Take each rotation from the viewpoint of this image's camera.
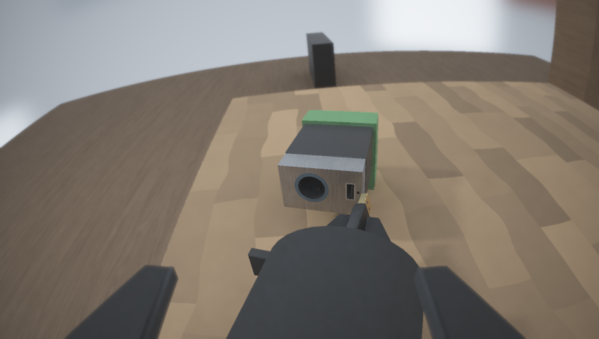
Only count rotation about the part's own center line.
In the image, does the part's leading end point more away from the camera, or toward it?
away
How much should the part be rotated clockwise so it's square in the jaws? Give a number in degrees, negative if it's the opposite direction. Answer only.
+16.2
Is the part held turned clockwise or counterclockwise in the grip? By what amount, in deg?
16.2° counterclockwise
